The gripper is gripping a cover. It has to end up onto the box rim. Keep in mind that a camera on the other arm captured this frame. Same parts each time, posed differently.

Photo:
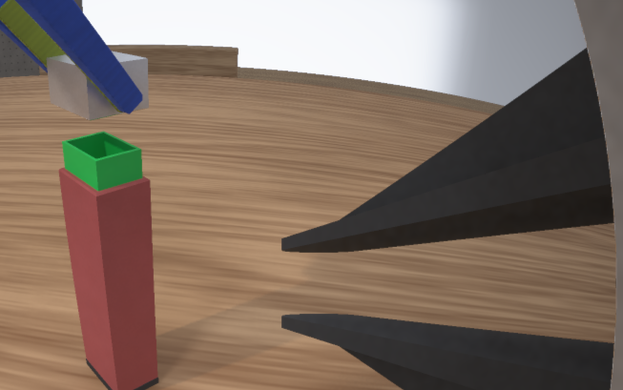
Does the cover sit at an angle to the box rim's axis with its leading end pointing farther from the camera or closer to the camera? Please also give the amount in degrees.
0 degrees
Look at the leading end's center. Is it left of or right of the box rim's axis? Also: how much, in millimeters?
0.0 mm
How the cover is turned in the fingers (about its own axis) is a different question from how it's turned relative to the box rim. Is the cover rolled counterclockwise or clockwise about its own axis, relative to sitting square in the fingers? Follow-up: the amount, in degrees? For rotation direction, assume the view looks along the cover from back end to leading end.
0 degrees
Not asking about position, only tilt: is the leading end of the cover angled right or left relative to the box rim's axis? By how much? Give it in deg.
0 degrees
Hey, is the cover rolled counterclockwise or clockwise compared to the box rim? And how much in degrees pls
0 degrees
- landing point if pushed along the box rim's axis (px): (100, 144)
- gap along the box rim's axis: 13.2 mm

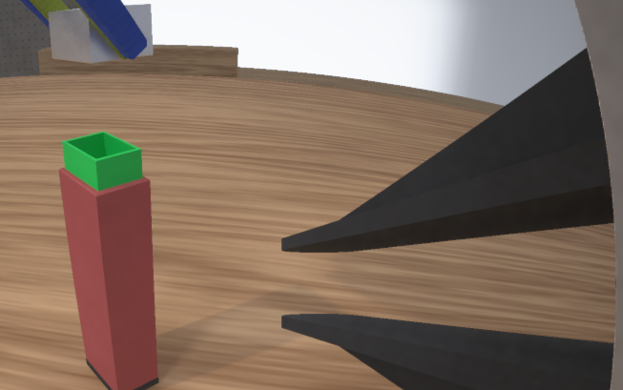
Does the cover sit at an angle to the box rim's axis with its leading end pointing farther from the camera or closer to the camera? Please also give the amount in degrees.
3 degrees closer
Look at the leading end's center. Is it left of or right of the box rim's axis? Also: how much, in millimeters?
1.8 mm right
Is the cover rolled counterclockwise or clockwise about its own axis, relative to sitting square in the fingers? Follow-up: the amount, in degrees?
0 degrees
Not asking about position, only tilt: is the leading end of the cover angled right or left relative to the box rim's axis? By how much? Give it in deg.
1 degree right
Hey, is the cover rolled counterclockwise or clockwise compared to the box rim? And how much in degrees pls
0 degrees
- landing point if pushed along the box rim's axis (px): (105, 143)
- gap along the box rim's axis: 28.7 mm

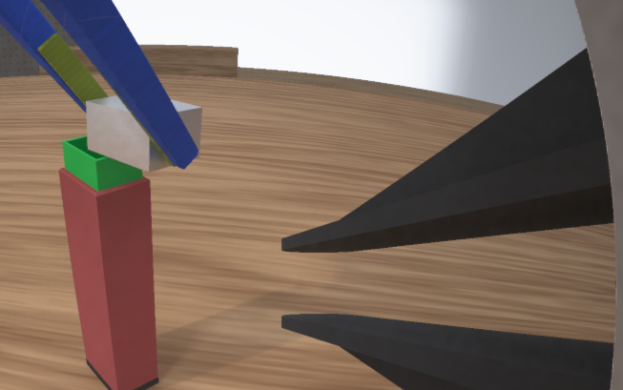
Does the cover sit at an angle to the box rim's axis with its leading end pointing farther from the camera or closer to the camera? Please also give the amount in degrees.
2 degrees closer
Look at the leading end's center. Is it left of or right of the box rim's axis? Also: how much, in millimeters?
12.9 mm right
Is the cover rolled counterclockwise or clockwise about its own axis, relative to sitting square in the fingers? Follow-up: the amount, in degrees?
8 degrees counterclockwise
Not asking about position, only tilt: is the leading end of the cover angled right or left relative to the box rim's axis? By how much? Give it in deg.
2 degrees left
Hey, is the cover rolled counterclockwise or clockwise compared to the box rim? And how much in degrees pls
8 degrees counterclockwise
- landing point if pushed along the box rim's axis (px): (142, 155)
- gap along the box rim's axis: 0.7 mm

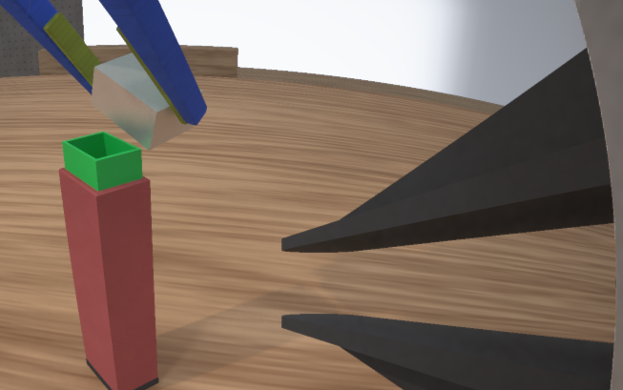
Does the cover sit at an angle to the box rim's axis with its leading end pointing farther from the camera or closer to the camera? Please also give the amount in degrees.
23 degrees farther
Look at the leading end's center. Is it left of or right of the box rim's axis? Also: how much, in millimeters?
13.9 mm right
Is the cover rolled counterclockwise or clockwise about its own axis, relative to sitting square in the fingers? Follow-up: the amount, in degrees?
2 degrees clockwise
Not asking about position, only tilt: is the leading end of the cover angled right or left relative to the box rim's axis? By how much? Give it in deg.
8 degrees left
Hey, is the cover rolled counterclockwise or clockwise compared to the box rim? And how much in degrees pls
11 degrees counterclockwise
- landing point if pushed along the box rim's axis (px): (142, 136)
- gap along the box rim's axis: 7.0 mm

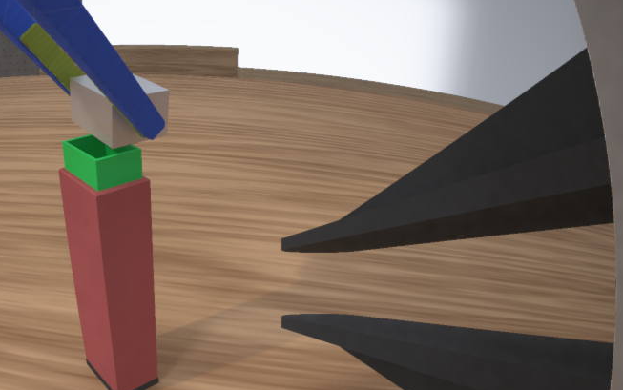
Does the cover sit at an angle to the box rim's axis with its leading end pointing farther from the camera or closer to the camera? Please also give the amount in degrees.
5 degrees farther
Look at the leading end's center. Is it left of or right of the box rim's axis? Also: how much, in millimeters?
5.9 mm right
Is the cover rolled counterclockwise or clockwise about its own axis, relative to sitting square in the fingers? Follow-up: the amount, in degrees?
0 degrees
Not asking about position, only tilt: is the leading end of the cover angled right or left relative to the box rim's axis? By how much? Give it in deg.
3 degrees left
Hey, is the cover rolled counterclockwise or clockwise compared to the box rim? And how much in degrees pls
0 degrees
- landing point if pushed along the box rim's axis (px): (117, 139)
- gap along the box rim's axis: 4.0 mm

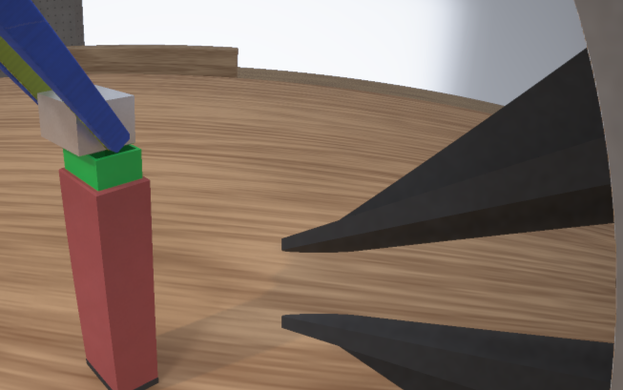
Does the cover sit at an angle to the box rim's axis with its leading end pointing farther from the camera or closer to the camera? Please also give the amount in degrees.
1 degree closer
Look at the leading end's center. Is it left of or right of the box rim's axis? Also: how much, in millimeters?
4.3 mm left
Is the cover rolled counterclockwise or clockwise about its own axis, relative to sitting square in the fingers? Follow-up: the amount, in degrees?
0 degrees
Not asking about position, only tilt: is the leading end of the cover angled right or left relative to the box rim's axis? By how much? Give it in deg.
1 degree left
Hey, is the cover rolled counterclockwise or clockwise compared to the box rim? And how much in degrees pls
1 degree counterclockwise
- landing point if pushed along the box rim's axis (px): (86, 143)
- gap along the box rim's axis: 1.4 mm

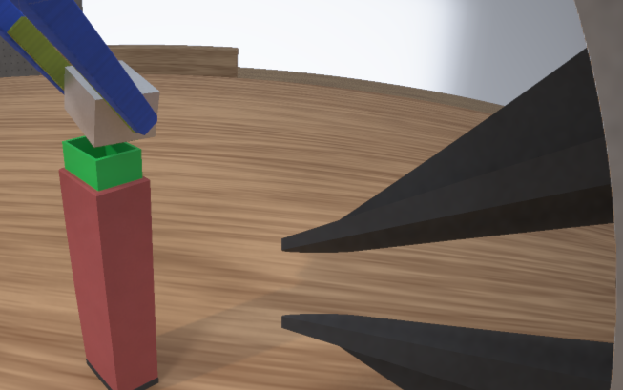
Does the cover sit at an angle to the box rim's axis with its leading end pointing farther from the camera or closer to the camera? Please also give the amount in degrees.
10 degrees farther
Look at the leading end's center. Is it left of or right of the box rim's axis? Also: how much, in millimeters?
2.9 mm right
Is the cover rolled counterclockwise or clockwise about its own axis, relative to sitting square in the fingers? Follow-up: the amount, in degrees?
7 degrees clockwise
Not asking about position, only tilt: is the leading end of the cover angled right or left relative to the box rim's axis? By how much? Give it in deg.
5 degrees left
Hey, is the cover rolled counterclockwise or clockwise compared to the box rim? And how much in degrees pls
7 degrees clockwise
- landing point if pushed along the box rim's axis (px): (108, 142)
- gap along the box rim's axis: 7.0 mm

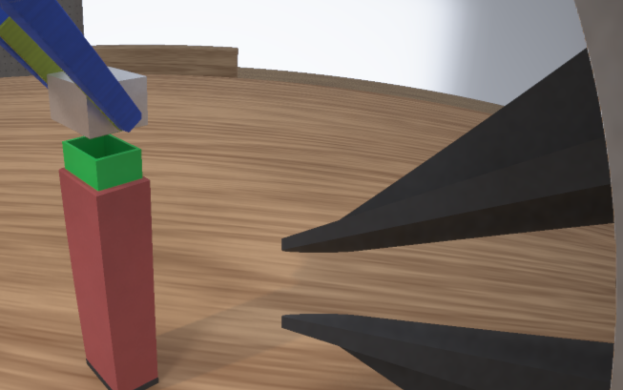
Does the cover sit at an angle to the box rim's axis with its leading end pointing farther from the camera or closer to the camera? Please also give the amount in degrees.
0 degrees
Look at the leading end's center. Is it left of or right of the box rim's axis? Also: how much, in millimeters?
0.4 mm left
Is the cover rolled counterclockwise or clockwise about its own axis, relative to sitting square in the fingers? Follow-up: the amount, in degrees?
0 degrees
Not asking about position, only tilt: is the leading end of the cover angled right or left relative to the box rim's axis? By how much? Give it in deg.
0 degrees
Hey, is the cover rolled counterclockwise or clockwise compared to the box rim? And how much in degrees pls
0 degrees
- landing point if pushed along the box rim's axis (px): (98, 144)
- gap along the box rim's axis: 7.8 mm
